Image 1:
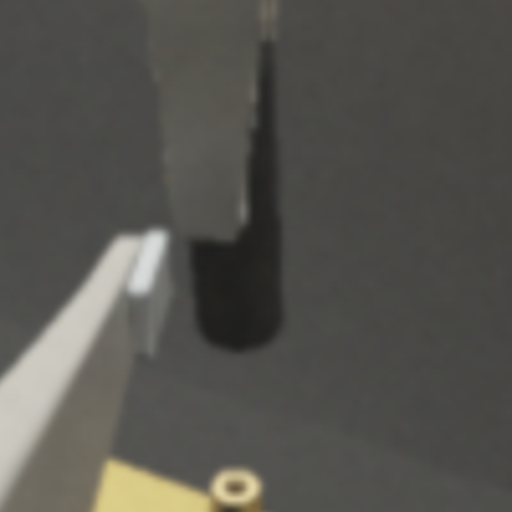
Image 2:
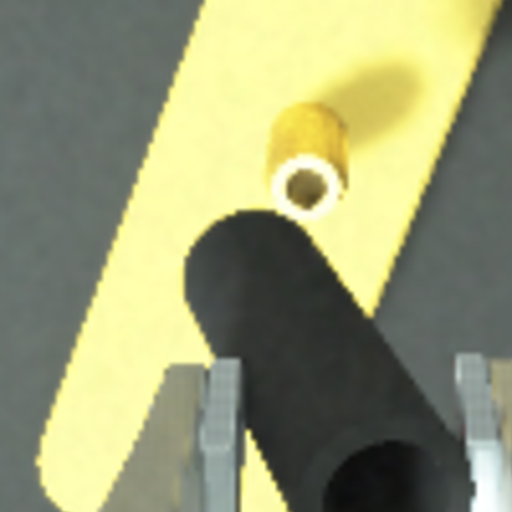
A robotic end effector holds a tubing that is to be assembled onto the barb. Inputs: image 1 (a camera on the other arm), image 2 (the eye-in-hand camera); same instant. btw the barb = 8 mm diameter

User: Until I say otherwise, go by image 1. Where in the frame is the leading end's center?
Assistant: (239, 321)
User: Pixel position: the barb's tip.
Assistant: (235, 487)
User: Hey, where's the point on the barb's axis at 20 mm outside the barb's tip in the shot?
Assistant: (236, 374)
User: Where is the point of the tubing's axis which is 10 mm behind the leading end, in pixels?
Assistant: (236, 268)
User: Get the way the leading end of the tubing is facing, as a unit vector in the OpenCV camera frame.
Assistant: [0.00, 0.68, 0.73]
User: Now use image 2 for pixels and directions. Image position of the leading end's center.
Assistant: (251, 275)
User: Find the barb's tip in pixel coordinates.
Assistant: (305, 188)
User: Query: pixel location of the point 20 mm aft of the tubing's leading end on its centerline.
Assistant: (303, 363)
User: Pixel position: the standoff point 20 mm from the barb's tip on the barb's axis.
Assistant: (302, 253)
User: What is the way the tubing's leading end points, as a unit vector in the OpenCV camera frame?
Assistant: [-0.21, -0.39, 0.89]
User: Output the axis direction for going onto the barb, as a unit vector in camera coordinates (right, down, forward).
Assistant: [0.01, -0.38, 0.92]
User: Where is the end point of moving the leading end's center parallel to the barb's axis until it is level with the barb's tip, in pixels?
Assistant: (261, 190)
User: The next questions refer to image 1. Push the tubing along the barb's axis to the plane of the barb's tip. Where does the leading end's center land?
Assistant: (238, 468)
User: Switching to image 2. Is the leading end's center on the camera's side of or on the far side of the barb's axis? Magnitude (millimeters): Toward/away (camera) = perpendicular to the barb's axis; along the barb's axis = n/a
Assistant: 0.5 mm to the far side
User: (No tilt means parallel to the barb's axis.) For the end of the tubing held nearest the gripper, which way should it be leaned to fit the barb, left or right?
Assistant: left
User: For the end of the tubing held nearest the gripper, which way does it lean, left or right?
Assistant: right
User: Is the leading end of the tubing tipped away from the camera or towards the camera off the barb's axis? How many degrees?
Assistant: 0°
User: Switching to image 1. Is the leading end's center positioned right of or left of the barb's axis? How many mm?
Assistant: 0.4 mm right
